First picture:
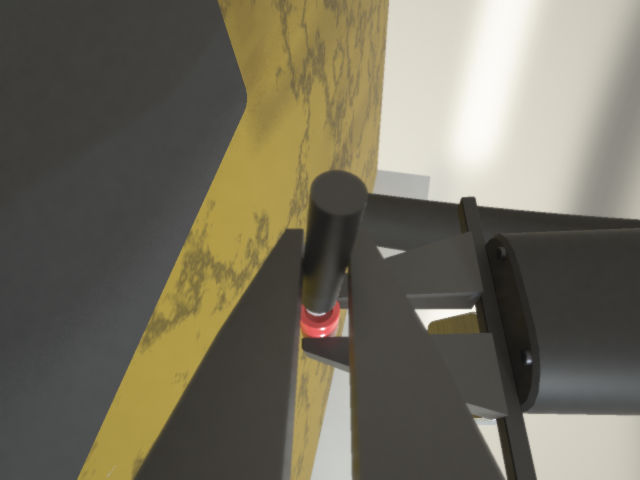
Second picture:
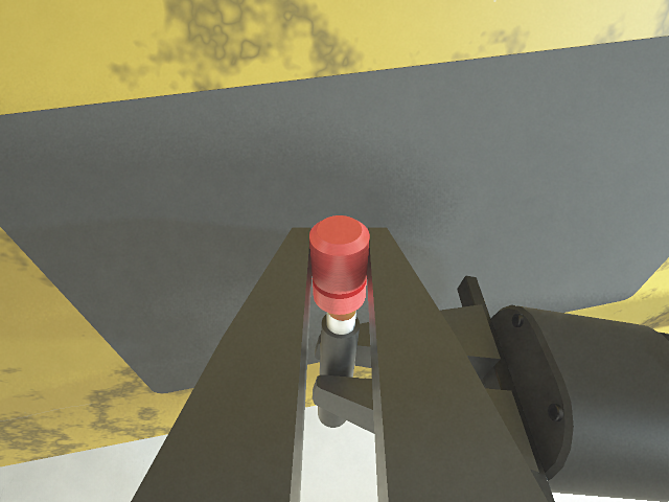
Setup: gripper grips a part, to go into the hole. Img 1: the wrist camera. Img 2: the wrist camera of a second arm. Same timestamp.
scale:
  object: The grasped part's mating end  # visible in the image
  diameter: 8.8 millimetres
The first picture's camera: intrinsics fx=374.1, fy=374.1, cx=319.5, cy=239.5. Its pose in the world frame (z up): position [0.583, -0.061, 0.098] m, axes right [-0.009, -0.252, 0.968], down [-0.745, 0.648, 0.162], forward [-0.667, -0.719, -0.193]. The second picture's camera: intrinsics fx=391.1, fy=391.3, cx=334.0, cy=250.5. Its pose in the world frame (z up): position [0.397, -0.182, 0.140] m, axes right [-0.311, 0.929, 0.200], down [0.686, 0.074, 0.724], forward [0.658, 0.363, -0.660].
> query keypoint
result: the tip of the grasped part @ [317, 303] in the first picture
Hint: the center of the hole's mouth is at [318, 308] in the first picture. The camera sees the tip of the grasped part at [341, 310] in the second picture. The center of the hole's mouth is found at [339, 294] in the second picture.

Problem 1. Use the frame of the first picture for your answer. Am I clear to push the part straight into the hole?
No. Tilt the part's rear end 5° left and 3° toward the camera, pivoting on its tip. Move the part 0.07 cm away from the camera. Then push it straight in.
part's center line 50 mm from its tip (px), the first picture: [335, 212]
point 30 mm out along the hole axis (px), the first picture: [318, 272]
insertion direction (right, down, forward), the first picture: [0.00, 0.49, 0.87]
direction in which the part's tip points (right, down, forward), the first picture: [-0.08, 0.54, 0.84]
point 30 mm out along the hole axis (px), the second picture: [339, 353]
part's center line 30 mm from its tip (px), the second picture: [336, 370]
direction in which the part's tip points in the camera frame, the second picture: [0.05, -0.79, -0.61]
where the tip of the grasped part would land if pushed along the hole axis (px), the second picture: [341, 293]
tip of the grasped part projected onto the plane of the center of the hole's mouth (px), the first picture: [317, 310]
